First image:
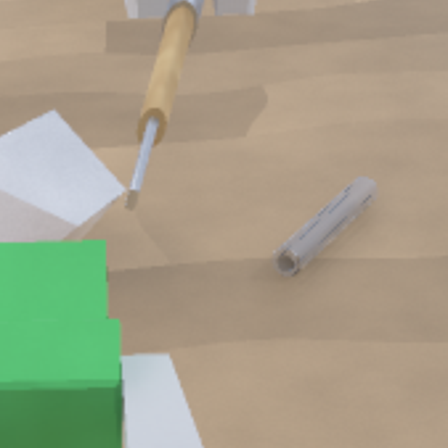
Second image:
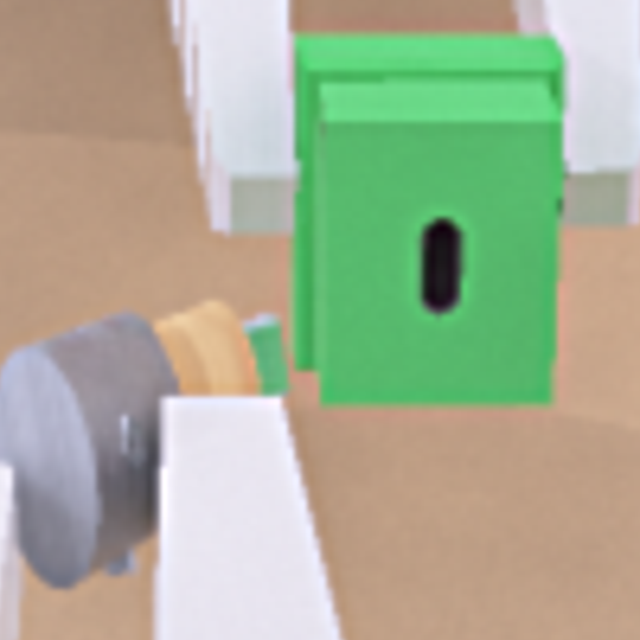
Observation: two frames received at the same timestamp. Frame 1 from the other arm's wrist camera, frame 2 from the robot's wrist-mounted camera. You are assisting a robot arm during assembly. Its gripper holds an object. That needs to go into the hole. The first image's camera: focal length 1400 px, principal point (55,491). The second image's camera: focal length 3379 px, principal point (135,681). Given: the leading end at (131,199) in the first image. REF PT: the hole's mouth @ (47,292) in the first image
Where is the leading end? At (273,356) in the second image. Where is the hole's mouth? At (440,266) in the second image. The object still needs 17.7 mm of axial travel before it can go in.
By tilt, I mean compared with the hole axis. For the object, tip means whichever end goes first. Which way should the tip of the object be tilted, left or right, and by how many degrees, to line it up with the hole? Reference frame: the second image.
Left, 14.2 degrees
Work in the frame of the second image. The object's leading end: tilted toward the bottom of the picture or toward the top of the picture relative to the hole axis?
Down
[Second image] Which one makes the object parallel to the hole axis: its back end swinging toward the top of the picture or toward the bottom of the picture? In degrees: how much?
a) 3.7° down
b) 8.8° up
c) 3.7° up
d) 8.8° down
d
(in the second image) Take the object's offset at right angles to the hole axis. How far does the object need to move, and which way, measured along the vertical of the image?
1 mm toward the top
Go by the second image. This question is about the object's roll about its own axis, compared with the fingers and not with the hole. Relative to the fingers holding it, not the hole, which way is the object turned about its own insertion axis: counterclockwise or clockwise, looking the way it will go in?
Counterclockwise
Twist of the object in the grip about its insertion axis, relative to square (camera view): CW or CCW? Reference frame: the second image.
CCW
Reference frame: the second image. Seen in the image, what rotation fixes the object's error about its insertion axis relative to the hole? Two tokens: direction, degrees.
clockwise 10.7
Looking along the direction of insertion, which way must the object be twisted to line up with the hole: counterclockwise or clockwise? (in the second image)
clockwise
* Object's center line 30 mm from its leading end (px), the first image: (177,35)
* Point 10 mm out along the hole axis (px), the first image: (48,237)
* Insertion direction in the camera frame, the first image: [-0.01, 0.84, -0.55]
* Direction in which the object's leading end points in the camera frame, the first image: [-0.24, 0.89, -0.38]
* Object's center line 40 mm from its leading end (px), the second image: (96,444)
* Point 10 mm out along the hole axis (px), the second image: (450,305)
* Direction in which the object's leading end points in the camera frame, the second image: [0.26, -0.20, 0.94]
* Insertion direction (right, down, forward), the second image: [0.02, -0.36, 0.93]
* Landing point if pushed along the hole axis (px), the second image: (269,284)
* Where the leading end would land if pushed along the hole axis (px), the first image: (134,296)
